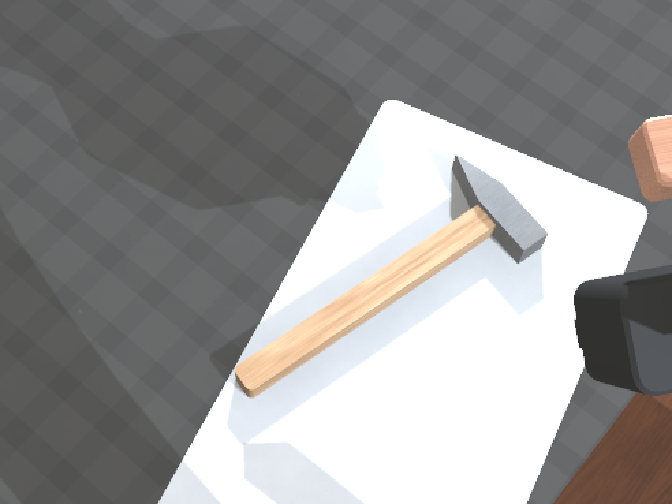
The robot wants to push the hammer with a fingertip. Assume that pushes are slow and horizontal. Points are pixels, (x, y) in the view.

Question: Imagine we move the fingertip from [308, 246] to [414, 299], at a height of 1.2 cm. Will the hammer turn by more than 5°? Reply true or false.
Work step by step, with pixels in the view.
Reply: In the view, it goes mostly right.
The center of mass is at [482, 224].
The push's line passes below the center of mass.
Pushing right, below the center of mass, turns it counterclockwise.
Answer: true
